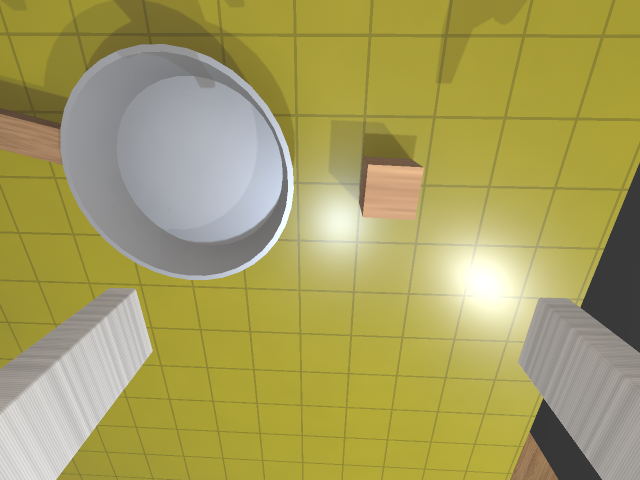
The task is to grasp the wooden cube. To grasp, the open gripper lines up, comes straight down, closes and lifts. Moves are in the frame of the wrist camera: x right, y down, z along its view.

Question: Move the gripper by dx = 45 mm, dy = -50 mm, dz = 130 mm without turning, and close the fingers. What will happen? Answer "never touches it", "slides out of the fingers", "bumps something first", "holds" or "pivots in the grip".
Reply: holds

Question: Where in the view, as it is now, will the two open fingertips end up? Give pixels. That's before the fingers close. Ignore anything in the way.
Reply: (312, 201) and (466, 203)

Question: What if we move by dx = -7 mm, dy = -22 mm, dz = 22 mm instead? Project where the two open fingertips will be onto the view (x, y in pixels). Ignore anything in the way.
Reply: (160, 242) and (464, 247)

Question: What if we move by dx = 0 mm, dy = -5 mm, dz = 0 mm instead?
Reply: (144, 305) and (527, 314)

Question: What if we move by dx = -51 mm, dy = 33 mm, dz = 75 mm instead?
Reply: (128, 346) and (330, 352)

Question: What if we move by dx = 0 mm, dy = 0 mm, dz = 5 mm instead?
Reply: (154, 317) and (515, 326)

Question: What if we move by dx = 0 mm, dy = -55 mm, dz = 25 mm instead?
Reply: (183, 152) and (479, 153)

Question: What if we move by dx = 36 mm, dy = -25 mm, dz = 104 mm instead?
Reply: (297, 237) and (471, 239)
